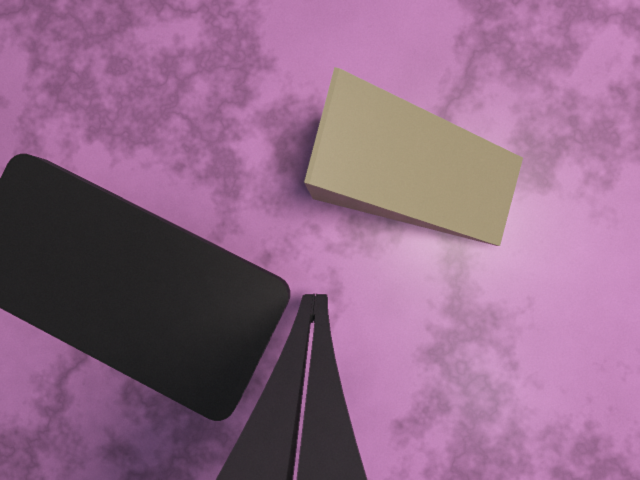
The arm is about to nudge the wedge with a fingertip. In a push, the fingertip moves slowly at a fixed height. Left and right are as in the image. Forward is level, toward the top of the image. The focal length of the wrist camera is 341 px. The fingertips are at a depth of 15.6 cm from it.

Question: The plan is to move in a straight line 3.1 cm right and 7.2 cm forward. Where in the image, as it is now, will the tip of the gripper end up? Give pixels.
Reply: (383, 140)

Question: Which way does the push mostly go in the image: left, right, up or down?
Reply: up

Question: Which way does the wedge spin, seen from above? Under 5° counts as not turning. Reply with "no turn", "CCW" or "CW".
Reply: CW

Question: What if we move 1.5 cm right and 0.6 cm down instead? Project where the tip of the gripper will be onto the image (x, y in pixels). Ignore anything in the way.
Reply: (347, 295)

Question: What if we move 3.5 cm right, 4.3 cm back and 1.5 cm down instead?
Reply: (388, 380)
